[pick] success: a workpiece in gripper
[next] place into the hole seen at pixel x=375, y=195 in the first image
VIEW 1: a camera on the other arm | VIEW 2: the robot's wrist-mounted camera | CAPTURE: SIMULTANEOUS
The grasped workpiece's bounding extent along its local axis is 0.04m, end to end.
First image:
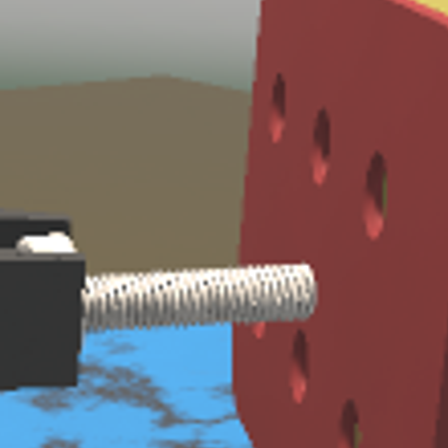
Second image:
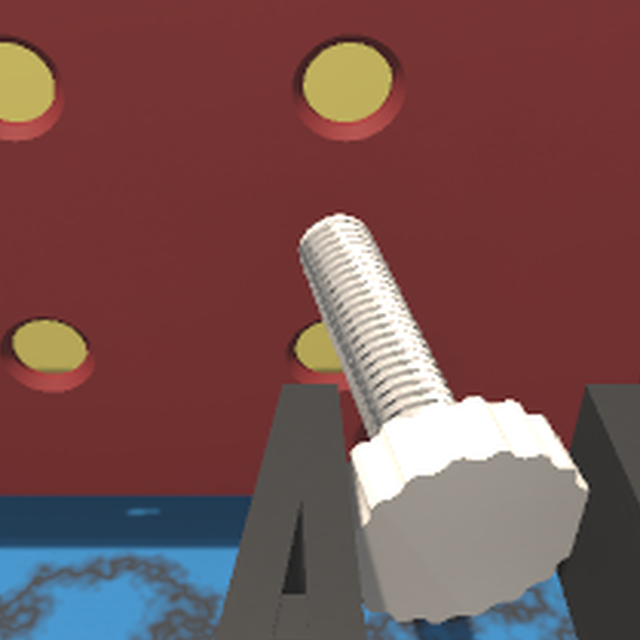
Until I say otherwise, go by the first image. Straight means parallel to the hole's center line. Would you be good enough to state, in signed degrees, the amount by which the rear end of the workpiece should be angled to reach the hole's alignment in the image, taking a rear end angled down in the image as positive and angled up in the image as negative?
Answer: -5°

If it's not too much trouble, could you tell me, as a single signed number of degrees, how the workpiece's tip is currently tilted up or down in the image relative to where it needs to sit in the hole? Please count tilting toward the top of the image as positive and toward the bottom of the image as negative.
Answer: +5°

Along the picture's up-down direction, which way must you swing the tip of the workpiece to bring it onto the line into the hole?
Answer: Downward

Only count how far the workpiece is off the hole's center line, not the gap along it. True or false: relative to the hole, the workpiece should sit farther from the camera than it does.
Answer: False

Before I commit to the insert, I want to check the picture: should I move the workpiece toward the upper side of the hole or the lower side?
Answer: Move it toward the upper side in the picture.

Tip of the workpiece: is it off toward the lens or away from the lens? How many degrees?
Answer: Away from the lens, 10°
